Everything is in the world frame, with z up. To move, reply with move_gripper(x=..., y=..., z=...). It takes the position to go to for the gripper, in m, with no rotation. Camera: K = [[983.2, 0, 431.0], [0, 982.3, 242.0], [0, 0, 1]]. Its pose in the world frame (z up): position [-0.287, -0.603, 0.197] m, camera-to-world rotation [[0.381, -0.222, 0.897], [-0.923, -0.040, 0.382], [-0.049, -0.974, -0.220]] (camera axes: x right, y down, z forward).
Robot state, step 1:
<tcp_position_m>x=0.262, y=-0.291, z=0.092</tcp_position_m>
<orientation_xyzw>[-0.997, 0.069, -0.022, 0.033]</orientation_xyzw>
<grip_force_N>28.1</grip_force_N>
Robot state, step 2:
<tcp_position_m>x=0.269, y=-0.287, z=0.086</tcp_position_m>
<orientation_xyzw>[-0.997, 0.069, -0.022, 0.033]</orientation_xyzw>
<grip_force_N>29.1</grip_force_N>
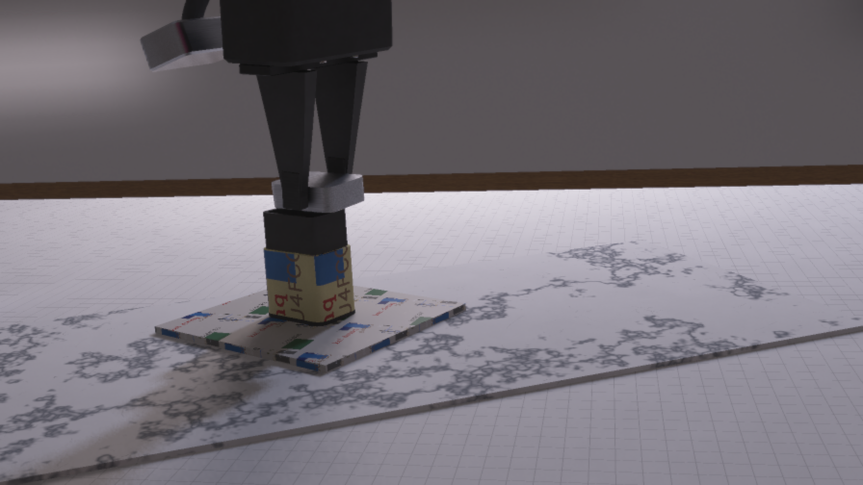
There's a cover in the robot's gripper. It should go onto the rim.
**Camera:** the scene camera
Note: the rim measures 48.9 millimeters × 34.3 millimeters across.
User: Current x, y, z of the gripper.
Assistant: x=0.269, y=-0.287, z=0.086
